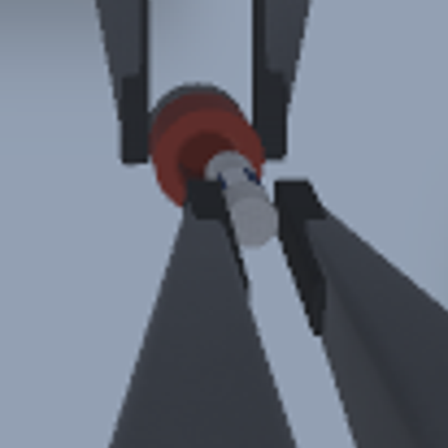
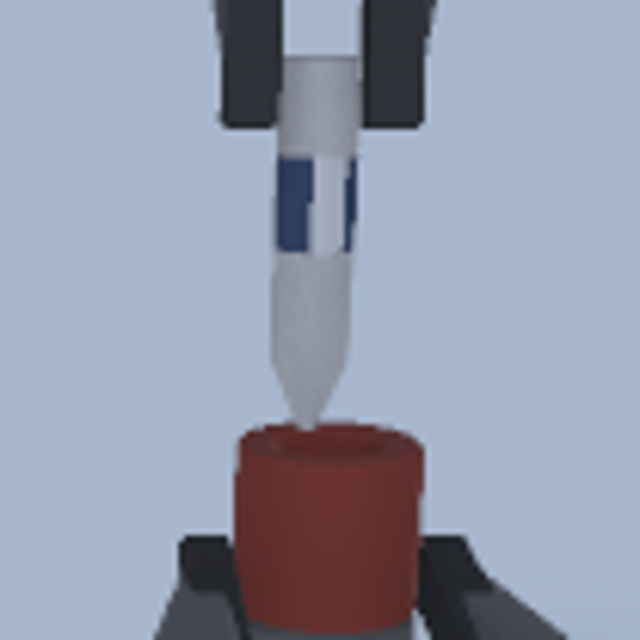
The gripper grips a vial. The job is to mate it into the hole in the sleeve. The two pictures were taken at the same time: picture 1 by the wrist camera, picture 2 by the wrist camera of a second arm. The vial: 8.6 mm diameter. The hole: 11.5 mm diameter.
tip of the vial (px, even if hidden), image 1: (224,164)
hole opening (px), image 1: (209,163)
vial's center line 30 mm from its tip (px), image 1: (244,207)
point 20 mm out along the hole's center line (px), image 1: (220,190)
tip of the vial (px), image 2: (306,427)
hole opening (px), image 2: (330,442)
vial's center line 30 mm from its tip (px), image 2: (317,149)
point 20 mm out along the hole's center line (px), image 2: (338,261)
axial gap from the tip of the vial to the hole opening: 1.8 mm
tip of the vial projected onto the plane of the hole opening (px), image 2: (305,442)
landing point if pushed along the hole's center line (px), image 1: (223,162)
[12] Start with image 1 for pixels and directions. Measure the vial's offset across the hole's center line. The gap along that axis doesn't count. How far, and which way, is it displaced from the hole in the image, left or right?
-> 2.7 mm right
